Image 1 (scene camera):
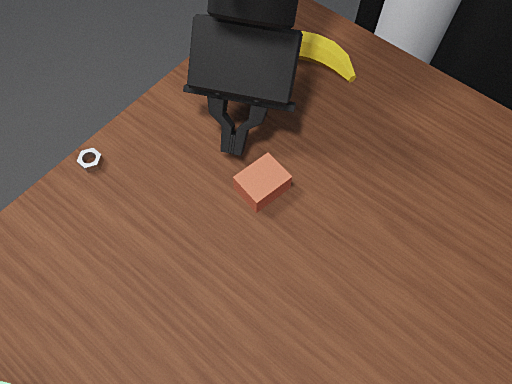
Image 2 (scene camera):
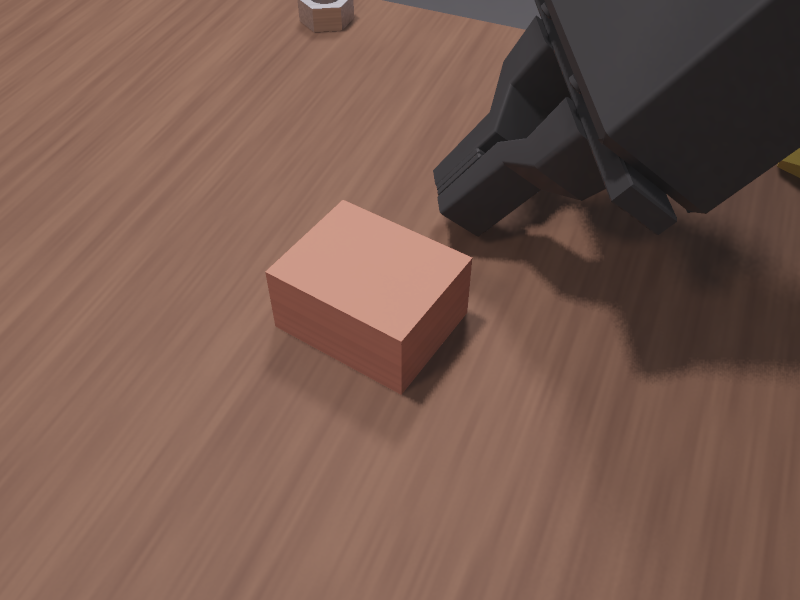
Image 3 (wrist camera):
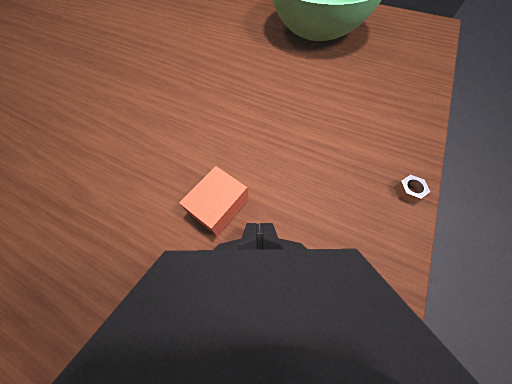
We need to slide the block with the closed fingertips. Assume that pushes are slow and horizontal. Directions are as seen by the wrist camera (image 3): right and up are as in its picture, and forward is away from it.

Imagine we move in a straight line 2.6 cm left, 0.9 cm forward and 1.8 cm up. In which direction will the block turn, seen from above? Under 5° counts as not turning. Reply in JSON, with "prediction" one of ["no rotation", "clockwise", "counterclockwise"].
{"prediction": "no rotation"}

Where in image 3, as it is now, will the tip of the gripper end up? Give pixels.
(227, 208)

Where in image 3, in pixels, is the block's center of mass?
(216, 200)

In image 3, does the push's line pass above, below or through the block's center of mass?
Through it
